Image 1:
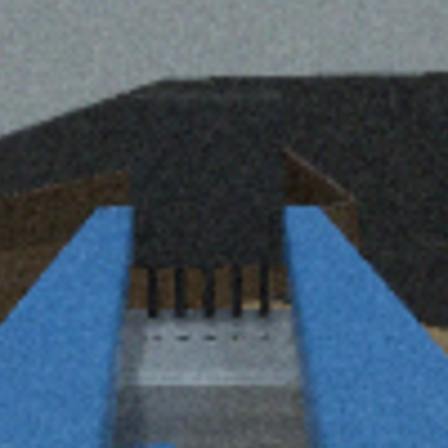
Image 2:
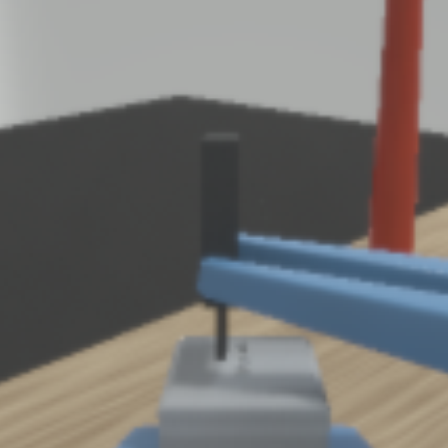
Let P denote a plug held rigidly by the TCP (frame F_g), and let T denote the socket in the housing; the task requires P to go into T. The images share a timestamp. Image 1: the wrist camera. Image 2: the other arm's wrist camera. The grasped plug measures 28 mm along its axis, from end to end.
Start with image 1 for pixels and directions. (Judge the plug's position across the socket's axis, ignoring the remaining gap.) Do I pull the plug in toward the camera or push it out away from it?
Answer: Pull it in toward the camera, 2.6 mm.

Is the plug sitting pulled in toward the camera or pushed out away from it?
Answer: Pushed out away from the camera, 2.6 mm.

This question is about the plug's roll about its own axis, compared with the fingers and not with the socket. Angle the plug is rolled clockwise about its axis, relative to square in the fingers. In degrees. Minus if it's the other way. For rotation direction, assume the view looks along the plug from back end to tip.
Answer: 0

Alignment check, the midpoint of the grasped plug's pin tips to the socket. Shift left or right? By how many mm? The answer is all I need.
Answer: 0.1 mm right

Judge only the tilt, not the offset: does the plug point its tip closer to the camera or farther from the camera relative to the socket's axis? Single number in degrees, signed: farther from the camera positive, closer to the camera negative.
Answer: 0

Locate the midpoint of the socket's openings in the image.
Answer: [210, 336]

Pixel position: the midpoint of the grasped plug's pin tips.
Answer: [208, 315]

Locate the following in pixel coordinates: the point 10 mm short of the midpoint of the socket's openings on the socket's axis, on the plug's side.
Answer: [209, 259]

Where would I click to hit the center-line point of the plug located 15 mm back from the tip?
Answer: [207, 201]

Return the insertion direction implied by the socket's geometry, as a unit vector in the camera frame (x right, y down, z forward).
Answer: [0.01, 0.98, 0.19]

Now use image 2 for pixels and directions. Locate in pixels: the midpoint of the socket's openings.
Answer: [241, 357]

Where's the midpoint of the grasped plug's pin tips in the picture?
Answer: [222, 346]

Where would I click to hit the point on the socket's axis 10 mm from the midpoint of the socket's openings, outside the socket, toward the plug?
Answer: [241, 286]

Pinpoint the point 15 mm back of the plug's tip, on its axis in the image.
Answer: [221, 237]

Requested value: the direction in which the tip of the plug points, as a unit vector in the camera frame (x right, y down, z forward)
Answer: [0.00, 0.97, 0.24]

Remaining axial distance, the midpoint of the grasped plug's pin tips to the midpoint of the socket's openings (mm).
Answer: 1.6 mm

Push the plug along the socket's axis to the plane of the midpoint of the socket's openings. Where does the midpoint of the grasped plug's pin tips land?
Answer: [222, 357]

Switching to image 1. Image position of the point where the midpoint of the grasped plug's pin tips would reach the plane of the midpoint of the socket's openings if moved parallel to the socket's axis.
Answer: [208, 327]

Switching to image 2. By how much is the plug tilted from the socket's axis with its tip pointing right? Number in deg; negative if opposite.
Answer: 0
